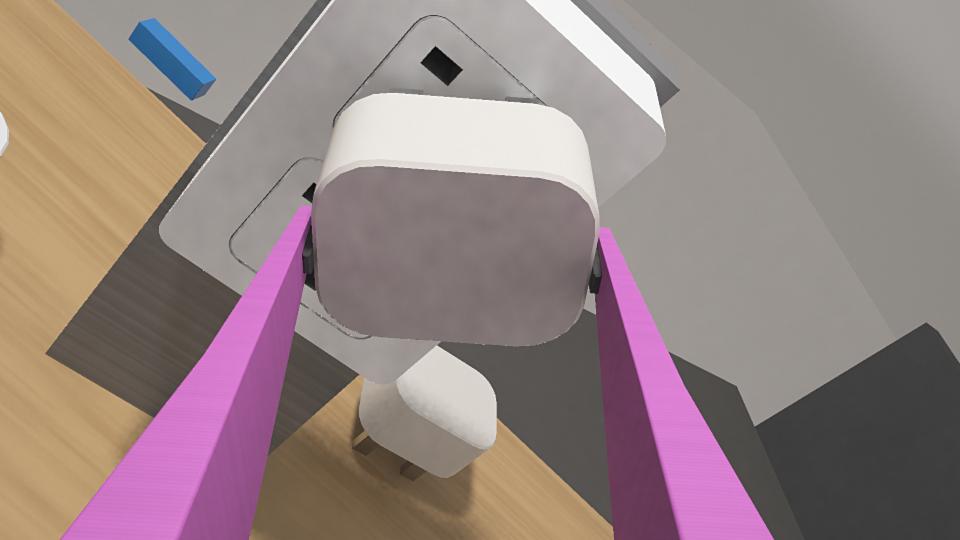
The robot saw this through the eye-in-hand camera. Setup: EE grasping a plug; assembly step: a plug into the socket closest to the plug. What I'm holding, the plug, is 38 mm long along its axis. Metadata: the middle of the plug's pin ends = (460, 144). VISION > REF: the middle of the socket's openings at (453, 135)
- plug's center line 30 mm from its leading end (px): (455, 233)
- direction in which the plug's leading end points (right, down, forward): [0.02, -0.63, 0.78]

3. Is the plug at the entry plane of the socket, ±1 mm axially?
yes
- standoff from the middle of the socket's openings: 0.8 mm
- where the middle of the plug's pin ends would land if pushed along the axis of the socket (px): (461, 142)

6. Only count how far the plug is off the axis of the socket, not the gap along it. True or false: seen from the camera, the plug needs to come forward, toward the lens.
True

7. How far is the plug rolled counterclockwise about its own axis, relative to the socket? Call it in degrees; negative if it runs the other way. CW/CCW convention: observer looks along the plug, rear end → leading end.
+37

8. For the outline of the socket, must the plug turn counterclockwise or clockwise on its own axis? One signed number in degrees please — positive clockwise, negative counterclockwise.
+37

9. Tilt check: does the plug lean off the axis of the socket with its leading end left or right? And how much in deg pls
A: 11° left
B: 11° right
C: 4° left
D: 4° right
C

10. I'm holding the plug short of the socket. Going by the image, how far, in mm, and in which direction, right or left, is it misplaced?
1.8 mm, right

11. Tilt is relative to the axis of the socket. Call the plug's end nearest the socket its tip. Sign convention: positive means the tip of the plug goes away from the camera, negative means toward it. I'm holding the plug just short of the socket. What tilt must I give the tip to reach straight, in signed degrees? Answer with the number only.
3

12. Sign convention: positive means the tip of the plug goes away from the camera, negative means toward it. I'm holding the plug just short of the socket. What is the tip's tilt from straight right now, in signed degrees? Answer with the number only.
-3
